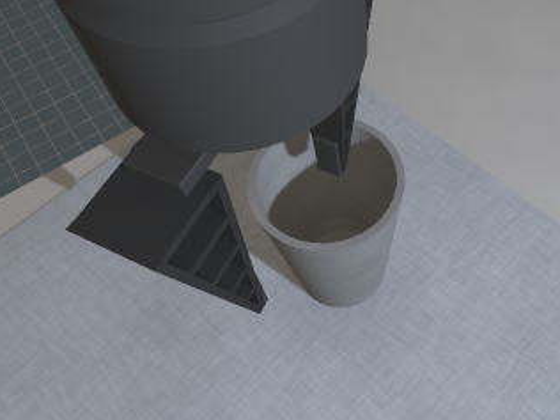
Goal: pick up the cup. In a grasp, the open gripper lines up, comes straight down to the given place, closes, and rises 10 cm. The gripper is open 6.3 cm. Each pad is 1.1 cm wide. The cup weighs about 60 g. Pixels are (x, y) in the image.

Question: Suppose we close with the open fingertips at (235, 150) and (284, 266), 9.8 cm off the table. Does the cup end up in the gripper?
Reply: No
